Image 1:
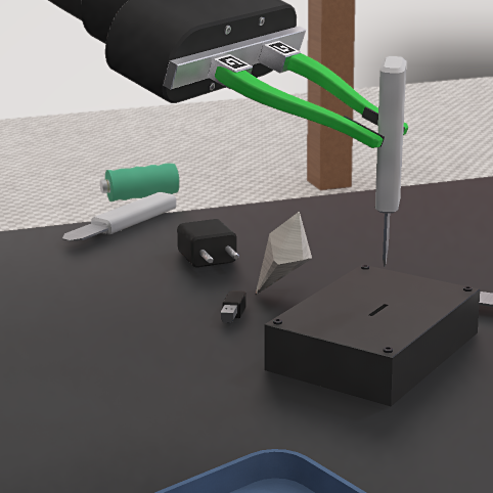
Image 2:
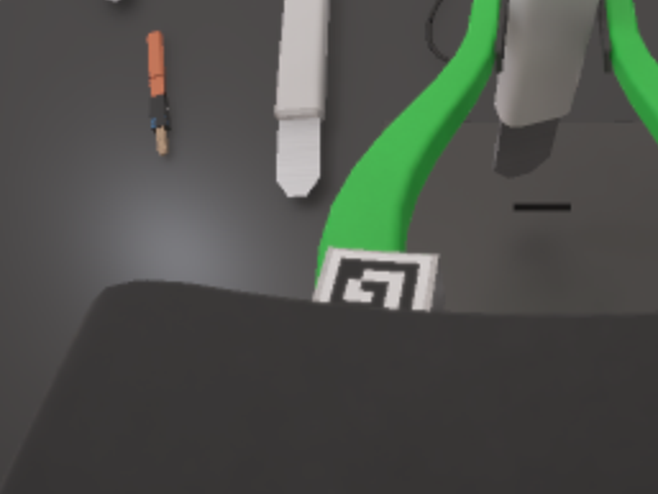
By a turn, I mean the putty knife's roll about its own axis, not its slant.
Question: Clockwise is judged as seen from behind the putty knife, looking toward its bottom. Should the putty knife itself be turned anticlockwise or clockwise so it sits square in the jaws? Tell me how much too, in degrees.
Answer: Clockwise, 23°

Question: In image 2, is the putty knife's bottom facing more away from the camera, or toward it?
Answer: Away
